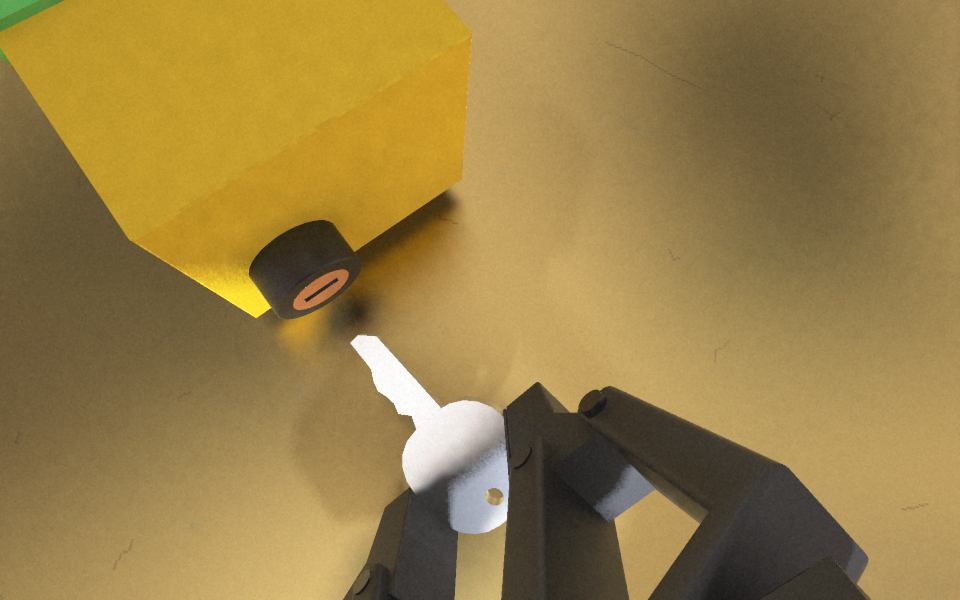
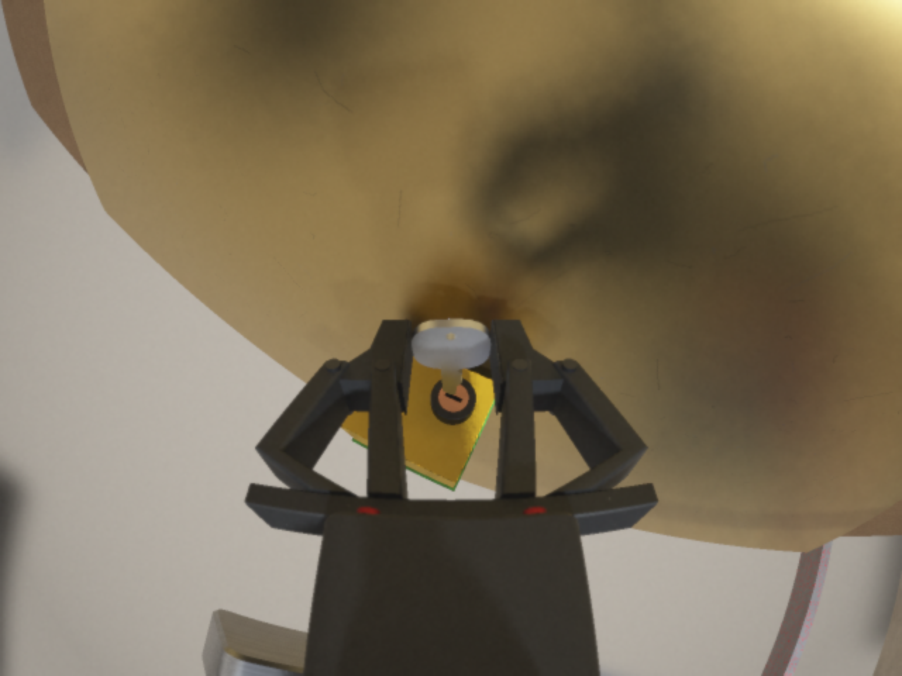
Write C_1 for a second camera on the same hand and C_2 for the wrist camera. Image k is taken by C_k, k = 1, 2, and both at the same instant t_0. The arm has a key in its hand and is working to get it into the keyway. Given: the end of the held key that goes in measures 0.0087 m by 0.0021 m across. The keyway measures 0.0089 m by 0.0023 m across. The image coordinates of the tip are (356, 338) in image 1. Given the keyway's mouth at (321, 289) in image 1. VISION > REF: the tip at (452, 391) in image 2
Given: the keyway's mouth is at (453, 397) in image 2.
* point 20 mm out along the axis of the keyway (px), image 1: (371, 358)
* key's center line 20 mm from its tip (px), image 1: (416, 404)
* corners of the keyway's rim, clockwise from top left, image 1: (303, 299), (336, 277), (338, 280), (306, 302)
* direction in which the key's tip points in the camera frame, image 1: [-0.68, -0.74, 0.05]
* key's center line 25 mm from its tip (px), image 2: (451, 364)
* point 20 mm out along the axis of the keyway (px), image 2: (455, 383)
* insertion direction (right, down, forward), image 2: [-0.03, 0.45, 0.89]
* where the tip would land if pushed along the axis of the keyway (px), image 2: (451, 401)
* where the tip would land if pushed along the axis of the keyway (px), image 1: (319, 287)
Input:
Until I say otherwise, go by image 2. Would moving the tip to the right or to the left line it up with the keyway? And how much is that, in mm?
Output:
0.6 mm right
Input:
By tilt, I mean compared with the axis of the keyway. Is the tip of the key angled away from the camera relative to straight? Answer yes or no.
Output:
no
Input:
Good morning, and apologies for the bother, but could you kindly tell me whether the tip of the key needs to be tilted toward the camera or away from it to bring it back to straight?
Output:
Away
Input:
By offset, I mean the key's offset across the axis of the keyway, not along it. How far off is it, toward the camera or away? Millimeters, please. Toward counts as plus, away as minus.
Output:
+2.0 mm
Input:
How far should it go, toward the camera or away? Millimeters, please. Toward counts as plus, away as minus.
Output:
-2.0 mm
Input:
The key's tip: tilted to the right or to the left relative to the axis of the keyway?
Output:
right
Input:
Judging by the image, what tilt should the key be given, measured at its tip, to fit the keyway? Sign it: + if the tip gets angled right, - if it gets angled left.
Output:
-3°
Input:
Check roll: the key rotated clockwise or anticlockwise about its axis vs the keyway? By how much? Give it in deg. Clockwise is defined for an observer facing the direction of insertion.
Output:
25° anticlockwise
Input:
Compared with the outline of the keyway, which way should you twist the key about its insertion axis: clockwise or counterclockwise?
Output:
Twist it clockwise.
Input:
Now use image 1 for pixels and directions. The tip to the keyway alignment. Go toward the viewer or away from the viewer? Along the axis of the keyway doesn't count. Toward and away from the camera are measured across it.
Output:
away
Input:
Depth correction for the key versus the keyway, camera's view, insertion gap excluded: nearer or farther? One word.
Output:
farther
